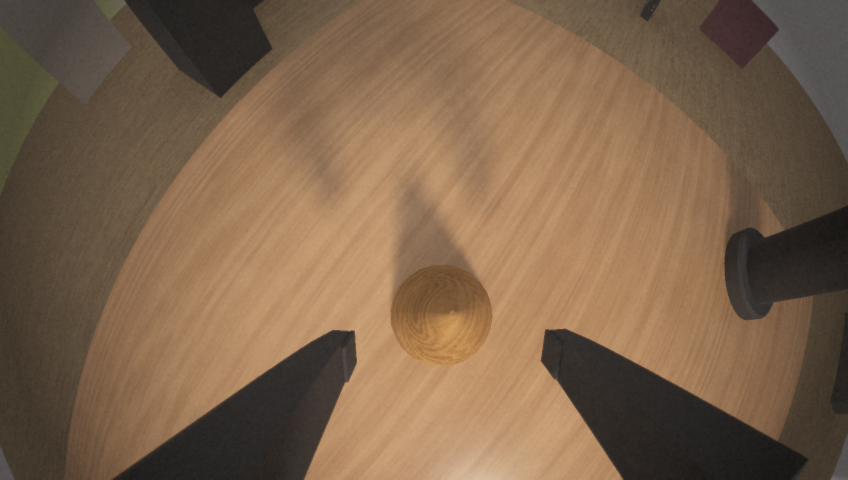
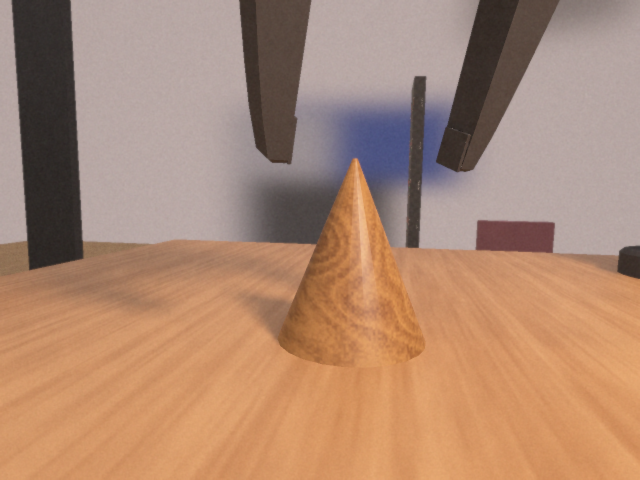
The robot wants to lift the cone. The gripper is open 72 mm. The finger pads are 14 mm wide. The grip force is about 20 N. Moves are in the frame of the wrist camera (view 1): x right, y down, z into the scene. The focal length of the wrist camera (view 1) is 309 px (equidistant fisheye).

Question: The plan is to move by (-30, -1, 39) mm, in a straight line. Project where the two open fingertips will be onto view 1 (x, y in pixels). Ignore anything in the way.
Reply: (316, 316) and (457, 321)

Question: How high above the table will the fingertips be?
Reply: 36 mm

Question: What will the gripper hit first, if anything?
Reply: The cone

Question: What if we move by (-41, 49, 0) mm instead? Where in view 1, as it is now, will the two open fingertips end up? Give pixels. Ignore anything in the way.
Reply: (278, 436) and (437, 452)

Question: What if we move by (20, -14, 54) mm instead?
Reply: (413, 289) and (541, 288)
